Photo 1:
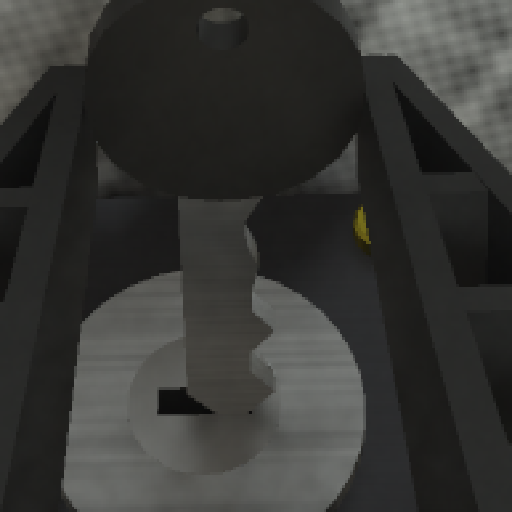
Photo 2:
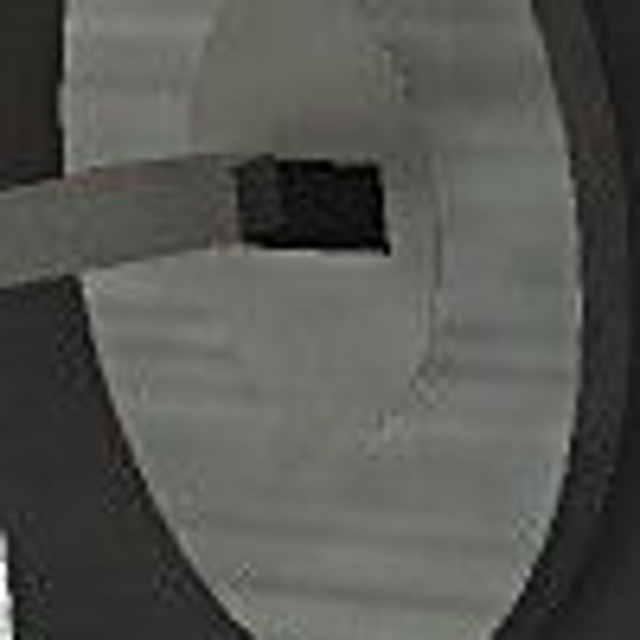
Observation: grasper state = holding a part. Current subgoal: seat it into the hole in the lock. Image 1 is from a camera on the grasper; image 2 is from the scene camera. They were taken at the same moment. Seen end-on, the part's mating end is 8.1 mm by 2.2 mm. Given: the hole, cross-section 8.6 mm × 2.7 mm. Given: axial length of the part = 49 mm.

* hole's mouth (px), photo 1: [204, 401]
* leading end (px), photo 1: [232, 404]
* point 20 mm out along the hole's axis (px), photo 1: [197, 251]
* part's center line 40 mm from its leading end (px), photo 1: [223, 59]
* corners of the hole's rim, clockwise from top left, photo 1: [158, 388], [250, 386], [251, 413], [157, 415]
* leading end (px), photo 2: [259, 187]
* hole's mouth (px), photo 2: [311, 205]
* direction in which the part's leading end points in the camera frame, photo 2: [0.71, -0.18, 0.68]
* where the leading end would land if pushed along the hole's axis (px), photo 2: [265, 186]
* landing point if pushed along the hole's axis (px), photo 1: [232, 405]
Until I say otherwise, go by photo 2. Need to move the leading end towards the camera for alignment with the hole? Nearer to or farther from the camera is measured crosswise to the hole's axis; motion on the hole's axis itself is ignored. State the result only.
yes
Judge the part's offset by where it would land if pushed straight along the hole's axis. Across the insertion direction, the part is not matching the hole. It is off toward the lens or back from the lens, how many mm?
Back from the lens, 2.5 mm.
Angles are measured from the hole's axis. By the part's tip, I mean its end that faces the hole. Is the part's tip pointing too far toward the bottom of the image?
No
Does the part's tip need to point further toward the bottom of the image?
Yes
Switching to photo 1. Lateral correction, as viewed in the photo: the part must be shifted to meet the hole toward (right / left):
Left
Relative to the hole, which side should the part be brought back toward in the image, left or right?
Left
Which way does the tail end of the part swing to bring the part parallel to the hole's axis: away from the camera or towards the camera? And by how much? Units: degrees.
towards, 3°
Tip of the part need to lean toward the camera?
No
